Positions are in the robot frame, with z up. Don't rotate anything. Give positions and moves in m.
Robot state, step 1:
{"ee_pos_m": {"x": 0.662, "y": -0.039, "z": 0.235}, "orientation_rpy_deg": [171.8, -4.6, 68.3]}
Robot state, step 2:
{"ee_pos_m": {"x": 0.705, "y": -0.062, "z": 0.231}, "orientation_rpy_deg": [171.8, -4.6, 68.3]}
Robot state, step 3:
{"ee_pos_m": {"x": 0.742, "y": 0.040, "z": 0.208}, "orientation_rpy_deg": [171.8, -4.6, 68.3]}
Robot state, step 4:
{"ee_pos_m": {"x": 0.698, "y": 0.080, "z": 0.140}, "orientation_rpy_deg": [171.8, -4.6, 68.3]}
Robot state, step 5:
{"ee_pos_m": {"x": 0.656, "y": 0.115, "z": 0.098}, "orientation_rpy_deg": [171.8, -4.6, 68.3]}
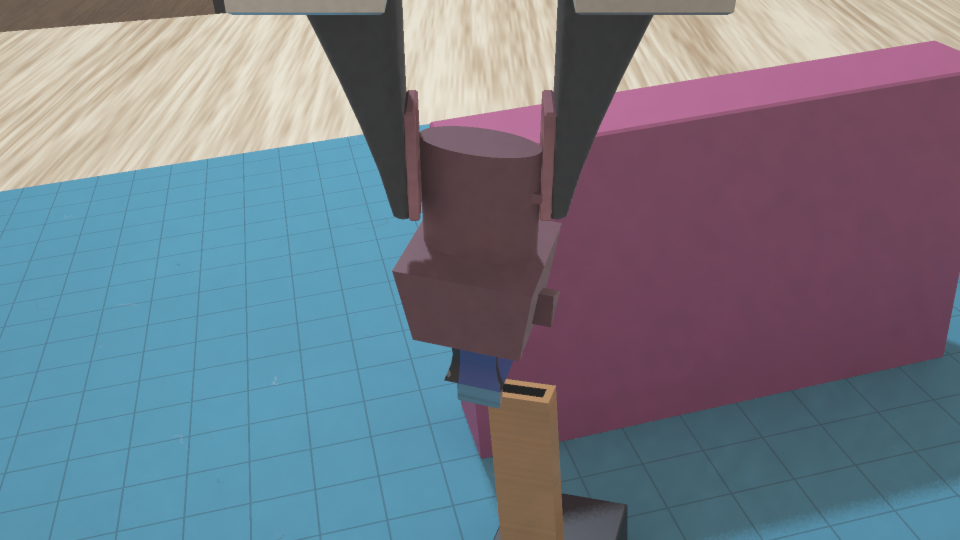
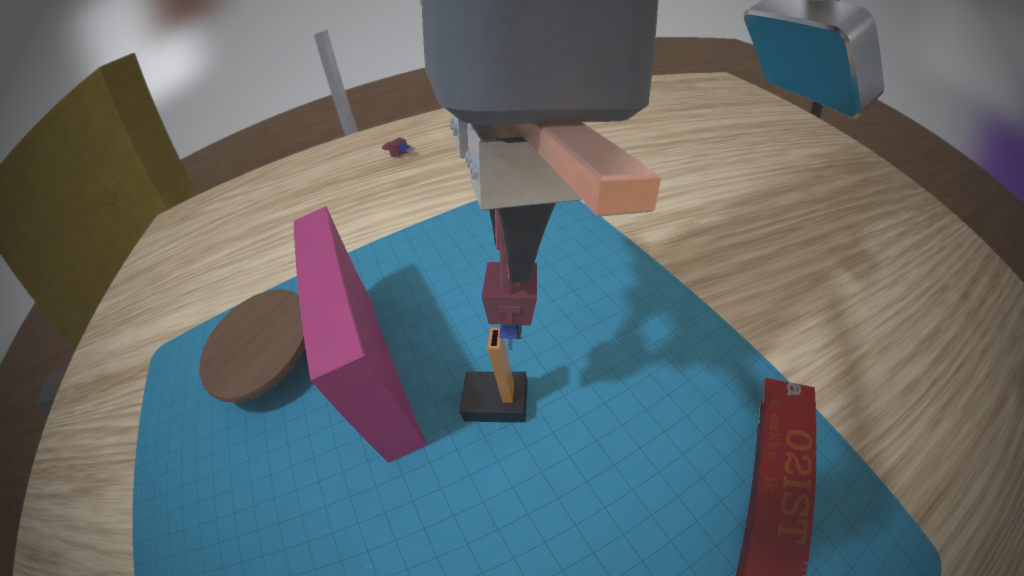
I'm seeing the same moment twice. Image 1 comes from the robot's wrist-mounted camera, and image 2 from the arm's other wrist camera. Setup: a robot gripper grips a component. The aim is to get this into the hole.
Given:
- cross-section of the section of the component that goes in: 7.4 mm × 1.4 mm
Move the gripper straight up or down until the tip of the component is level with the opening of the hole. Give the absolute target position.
{"x": 0.656, "y": 0.115, "z": 0.096}
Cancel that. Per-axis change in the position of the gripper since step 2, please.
{"x": -0.049, "y": 0.177, "z": -0.133}
